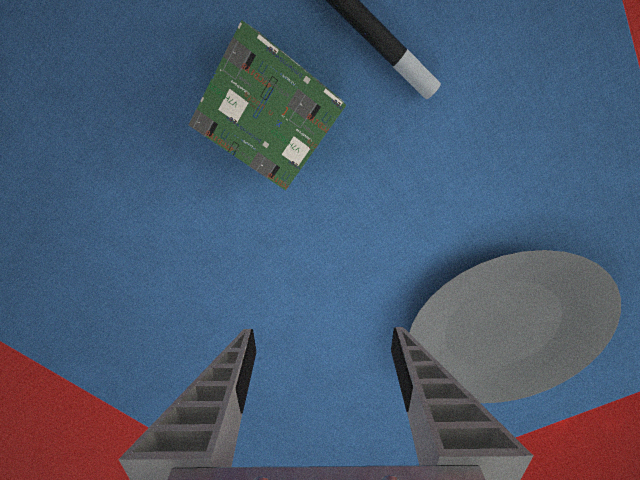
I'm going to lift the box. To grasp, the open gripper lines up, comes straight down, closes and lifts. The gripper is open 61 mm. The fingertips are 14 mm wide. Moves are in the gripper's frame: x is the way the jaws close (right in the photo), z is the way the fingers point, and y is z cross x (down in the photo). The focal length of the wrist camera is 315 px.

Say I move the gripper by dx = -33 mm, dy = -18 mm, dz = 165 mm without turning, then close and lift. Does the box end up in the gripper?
No

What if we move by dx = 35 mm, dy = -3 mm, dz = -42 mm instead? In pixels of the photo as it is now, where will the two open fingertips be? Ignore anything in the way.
[338, 430] and [529, 428]

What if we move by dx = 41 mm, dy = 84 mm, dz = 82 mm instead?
[336, 339] and [413, 338]
